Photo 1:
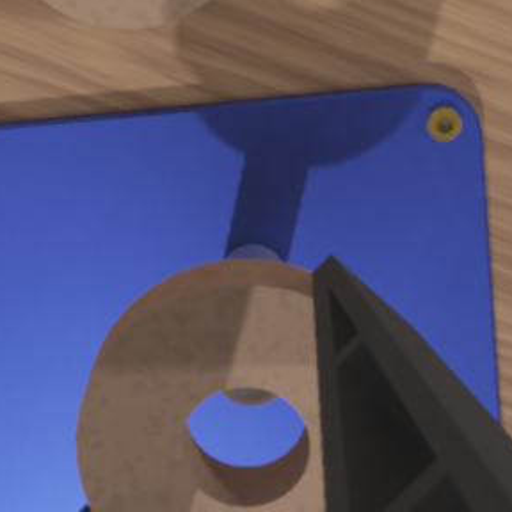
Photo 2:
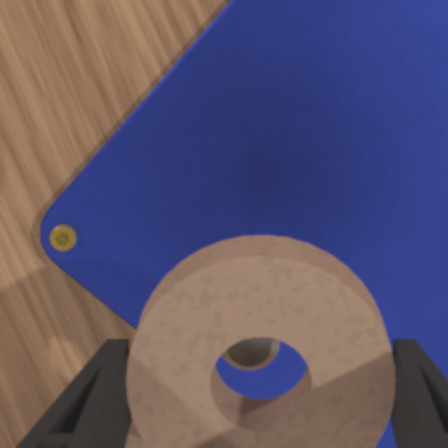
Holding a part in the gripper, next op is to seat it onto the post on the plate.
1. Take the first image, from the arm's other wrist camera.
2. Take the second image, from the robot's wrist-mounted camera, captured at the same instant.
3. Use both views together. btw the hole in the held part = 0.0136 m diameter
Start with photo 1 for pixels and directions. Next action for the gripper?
Shift the part 2.1 mm toward the camera. Then push it straight on.
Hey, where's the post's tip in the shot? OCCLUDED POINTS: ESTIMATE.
x=251, y=373
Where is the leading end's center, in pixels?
x=246, y=410
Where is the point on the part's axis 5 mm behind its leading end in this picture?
x=245, y=431
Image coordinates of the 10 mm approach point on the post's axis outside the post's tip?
x=251, y=412
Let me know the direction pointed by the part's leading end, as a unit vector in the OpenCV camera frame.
[0.01, -0.18, 0.98]
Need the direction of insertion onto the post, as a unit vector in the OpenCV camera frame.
[0.01, -0.18, 0.98]
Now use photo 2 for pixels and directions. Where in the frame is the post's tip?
x=248, y=345
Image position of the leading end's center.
x=261, y=355
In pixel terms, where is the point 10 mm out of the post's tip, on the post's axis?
x=247, y=377
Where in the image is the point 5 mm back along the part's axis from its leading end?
x=261, y=371
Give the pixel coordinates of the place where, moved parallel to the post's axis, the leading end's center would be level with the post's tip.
x=261, y=339
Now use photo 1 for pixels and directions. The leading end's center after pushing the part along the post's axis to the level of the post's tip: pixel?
x=246, y=390
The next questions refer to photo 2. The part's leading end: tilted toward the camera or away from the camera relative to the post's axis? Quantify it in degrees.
0°
